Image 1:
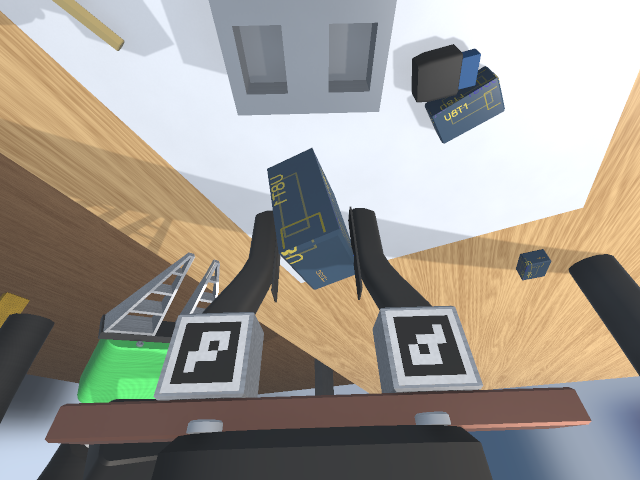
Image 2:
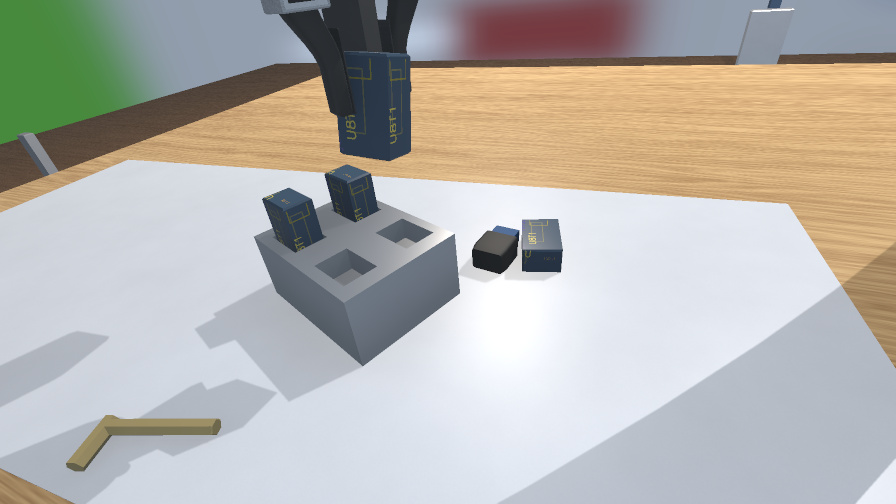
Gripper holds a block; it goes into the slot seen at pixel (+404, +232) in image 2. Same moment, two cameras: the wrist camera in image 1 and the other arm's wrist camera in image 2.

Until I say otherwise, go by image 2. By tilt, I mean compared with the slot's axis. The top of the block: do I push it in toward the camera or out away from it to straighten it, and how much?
In toward the camera, 6 degrees

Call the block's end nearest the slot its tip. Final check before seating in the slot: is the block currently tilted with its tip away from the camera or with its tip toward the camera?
It is tilted with its tip 6° toward the camera.

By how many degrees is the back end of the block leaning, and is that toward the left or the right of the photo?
8°, toward the right.

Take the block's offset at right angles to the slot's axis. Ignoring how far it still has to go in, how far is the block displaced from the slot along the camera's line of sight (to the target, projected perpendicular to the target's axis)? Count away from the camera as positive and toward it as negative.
-29.1 mm

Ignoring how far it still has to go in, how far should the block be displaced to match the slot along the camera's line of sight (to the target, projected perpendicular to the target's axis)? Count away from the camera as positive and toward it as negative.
+29.1 mm

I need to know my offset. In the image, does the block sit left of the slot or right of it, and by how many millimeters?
Left of it, 6.5 mm

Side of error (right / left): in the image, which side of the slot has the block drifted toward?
Left

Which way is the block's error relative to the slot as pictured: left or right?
Left
